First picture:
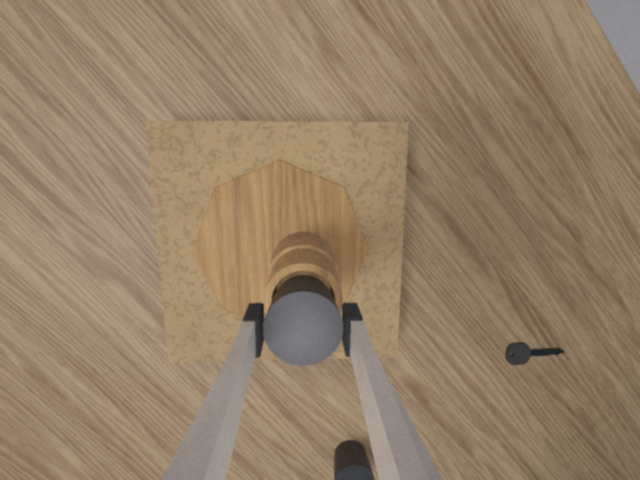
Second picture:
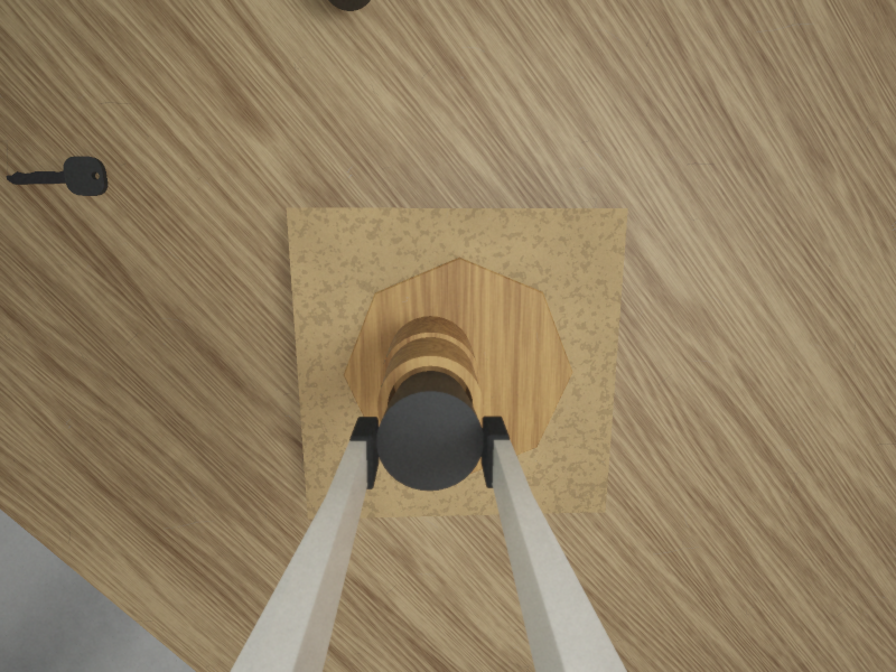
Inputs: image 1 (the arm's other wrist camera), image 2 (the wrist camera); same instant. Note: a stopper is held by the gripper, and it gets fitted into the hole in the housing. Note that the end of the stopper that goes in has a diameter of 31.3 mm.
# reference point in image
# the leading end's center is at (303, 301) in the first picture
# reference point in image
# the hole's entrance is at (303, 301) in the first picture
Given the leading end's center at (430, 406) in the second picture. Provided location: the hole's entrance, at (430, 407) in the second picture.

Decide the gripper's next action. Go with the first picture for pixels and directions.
It's lined up and straight, so guide it straight in.

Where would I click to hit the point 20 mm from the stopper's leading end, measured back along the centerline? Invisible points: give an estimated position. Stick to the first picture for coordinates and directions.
(303, 318)

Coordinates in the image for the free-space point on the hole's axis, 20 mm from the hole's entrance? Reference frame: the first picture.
(303, 318)

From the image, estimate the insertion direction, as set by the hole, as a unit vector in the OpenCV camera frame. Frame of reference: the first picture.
[-0.04, -0.21, 0.98]

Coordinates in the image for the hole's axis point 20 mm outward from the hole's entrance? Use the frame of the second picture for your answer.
(430, 428)

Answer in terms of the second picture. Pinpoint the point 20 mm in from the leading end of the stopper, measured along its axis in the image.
(430, 428)

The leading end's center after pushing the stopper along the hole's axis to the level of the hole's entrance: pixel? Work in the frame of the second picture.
(430, 406)

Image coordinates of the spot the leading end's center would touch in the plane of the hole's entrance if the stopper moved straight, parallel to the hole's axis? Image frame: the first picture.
(303, 301)

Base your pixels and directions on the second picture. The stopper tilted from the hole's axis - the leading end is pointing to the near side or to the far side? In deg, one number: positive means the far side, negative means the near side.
0
